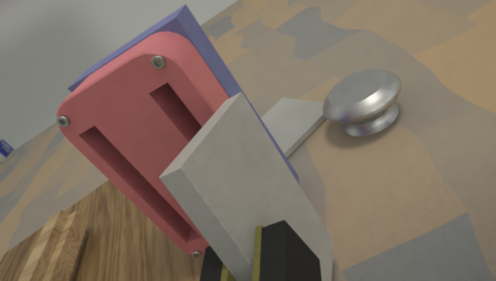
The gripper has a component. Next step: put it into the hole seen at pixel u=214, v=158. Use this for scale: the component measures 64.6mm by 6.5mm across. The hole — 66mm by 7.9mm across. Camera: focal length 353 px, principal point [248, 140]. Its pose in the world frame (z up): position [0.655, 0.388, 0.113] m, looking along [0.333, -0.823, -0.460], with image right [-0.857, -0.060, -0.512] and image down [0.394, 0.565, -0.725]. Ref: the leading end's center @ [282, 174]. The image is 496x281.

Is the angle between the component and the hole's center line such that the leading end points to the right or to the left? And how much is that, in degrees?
right, 13°

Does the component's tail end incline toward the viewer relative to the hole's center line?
yes

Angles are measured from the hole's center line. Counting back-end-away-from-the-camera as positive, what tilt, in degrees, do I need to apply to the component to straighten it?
6 degrees
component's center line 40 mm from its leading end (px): [257, 258]
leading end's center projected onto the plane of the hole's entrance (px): [281, 159]

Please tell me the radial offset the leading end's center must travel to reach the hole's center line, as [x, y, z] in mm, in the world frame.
[21.1, 1.0, 12.8]

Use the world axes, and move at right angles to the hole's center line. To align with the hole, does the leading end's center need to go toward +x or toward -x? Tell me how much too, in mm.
+x, 21.1 mm

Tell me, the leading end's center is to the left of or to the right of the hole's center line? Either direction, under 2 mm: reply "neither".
right

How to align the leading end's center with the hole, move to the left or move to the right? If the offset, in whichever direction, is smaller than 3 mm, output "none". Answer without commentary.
left

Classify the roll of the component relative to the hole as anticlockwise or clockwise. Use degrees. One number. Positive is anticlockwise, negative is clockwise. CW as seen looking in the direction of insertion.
2

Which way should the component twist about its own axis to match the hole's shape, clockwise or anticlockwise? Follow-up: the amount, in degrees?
clockwise, 2°
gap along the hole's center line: 8.5 mm

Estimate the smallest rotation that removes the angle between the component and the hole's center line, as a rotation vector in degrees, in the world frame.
[-12, -1, 8]
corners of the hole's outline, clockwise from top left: [148, 93], [167, 82], [267, 211], [250, 218]
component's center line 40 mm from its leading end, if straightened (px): [293, 273]
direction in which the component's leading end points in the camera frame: [0.24, -0.44, 0.86]
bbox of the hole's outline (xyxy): [148, 82, 267, 218]

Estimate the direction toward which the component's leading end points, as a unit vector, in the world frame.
[-0.10, -0.97, -0.20]
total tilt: 14°
